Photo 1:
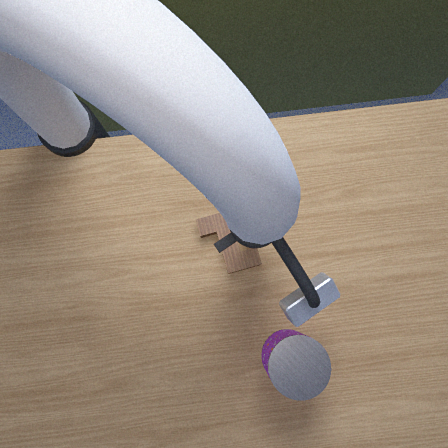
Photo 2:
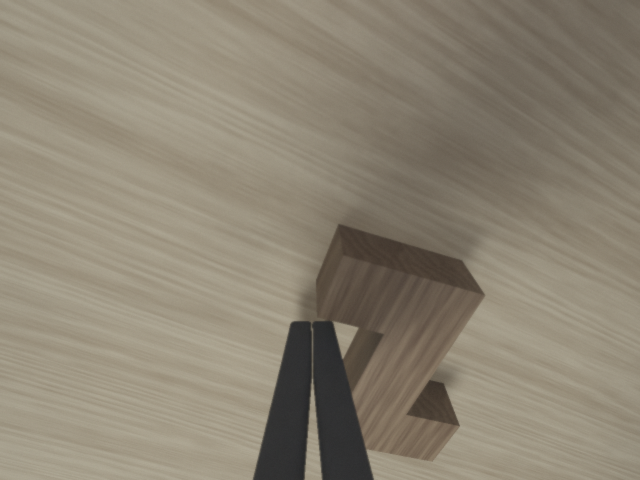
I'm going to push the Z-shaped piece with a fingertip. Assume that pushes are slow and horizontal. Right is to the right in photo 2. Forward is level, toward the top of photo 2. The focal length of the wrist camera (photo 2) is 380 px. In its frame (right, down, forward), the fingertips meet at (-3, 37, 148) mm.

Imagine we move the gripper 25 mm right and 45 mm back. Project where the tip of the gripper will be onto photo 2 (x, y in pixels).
(368, 410)

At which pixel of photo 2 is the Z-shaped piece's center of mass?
(390, 355)

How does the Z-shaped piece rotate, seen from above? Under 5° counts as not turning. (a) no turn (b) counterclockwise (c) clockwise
b

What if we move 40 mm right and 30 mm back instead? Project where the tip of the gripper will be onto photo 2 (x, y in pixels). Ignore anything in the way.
(406, 385)

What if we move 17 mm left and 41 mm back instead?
(274, 406)
